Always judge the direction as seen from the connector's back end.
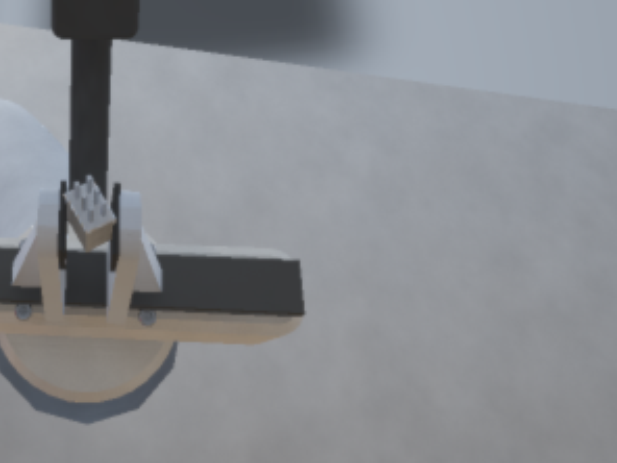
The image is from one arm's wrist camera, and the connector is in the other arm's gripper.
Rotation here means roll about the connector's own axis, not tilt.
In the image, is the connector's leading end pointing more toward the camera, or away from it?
toward
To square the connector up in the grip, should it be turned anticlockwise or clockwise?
anticlockwise
